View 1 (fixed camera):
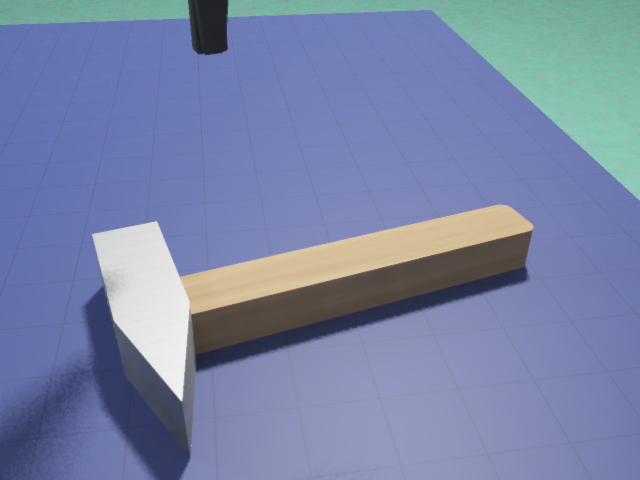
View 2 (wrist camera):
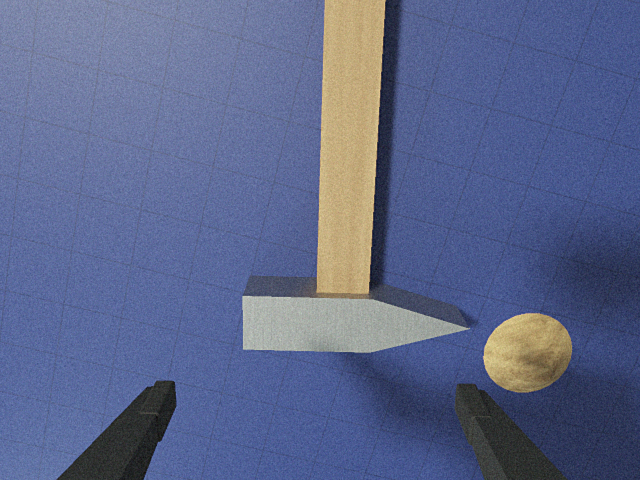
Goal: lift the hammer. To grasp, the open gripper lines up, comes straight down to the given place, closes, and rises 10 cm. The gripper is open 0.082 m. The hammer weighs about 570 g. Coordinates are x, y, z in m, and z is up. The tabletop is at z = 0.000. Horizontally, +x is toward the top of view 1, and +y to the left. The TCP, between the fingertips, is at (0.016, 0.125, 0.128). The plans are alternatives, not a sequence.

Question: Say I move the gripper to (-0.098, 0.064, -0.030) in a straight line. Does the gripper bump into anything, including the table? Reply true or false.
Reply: true

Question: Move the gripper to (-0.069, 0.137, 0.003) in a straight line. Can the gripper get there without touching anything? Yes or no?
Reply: No

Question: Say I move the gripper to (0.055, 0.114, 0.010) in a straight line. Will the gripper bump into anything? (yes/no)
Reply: yes
